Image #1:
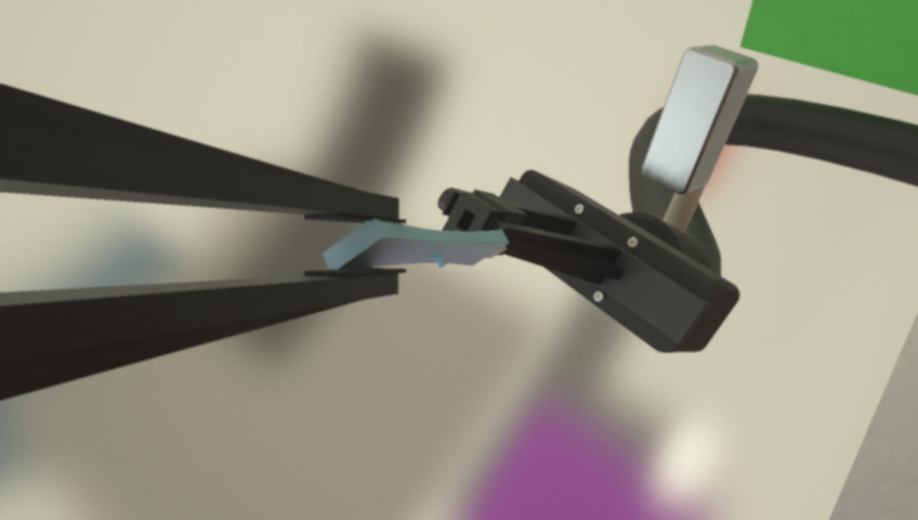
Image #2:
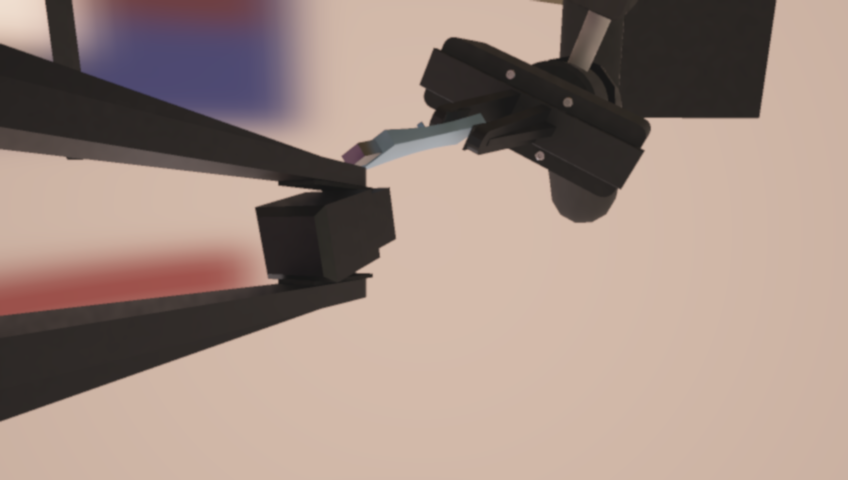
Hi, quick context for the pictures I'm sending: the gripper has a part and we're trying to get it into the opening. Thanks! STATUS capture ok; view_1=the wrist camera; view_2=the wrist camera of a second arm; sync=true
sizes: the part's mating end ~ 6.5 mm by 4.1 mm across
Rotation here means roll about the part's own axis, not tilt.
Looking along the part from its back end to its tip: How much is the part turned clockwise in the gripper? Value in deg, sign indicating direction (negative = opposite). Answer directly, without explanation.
-31
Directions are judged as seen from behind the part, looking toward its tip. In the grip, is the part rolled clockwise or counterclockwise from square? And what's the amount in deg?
31° counterclockwise
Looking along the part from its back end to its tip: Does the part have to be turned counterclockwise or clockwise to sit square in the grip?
Clockwise
